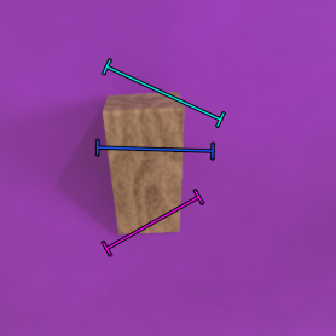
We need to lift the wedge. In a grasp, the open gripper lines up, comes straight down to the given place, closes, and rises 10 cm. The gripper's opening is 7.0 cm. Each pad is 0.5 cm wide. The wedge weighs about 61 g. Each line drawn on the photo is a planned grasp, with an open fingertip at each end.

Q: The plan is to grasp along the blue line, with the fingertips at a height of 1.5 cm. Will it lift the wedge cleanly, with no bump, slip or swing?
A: Yes
